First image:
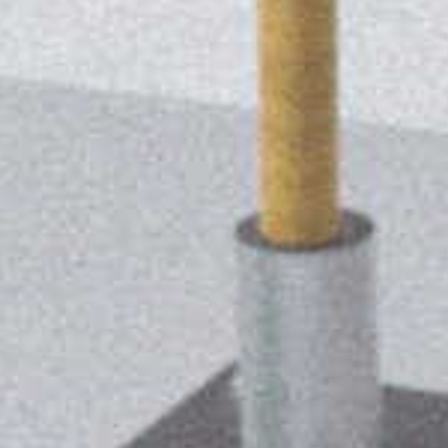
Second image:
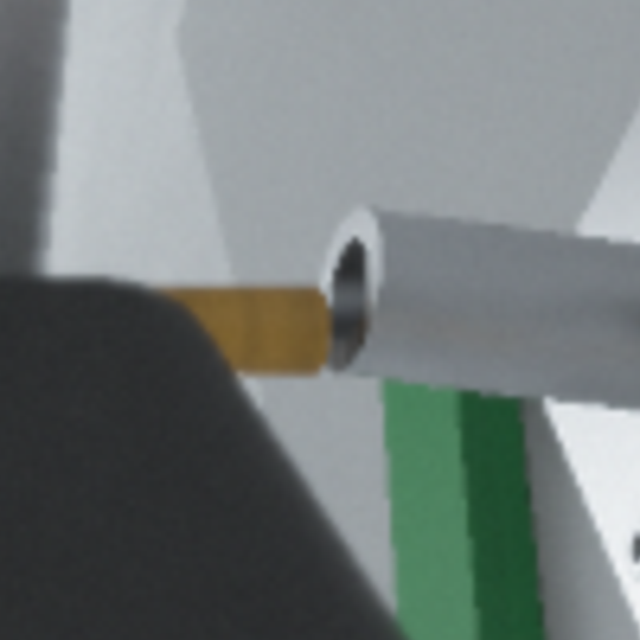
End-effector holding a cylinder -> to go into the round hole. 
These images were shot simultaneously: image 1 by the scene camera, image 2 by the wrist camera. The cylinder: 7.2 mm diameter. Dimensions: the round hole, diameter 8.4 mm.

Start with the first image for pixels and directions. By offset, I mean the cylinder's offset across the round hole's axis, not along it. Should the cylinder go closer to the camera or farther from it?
Farther
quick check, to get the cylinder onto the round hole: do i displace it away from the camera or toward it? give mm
away from the camera, 3.5 mm
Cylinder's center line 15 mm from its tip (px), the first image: [297, 73]
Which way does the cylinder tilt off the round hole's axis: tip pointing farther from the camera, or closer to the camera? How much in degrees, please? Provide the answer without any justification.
7° farther
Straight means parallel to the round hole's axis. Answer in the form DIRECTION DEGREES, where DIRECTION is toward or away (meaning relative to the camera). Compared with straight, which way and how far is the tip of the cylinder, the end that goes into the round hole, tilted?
away 7
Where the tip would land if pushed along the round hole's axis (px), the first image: [300, 242]
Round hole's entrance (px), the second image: [347, 290]
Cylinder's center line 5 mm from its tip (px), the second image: [250, 330]
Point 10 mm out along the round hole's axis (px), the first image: [301, 125]
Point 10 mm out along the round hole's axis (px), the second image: [219, 274]
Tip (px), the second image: [314, 330]
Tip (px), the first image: [299, 225]
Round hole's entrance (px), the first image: [304, 228]
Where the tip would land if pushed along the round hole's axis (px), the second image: [336, 333]
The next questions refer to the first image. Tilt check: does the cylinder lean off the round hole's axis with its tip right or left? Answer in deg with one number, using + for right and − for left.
-1
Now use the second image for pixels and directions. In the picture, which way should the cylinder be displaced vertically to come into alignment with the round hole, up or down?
Up
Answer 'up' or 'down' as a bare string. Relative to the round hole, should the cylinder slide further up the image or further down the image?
up
